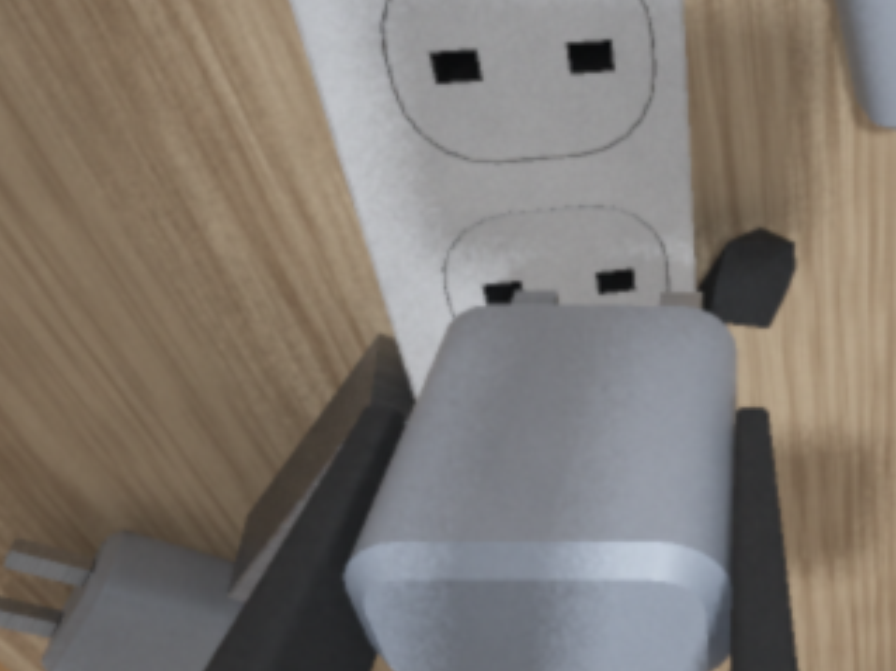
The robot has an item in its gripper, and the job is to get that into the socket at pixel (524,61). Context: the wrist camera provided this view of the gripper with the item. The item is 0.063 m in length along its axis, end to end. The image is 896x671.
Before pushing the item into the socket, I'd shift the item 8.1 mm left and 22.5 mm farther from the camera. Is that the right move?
Not yet. That move goes the wrong way. Swing the item's tail end 12° right, pivoting on its tip. Move the item 8.1 mm left and 22.5 mm closer to the camera. Then slide it straight in.
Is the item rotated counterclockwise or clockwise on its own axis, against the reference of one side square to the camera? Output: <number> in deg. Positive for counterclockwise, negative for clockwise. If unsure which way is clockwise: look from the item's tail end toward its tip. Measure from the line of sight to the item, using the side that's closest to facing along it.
15
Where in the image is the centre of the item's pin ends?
(610, 300)
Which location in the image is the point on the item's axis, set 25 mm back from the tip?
(589, 405)
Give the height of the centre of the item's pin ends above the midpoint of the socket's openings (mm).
39.2
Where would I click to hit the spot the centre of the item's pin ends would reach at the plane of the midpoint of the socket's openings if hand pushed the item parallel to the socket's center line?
(589, 181)
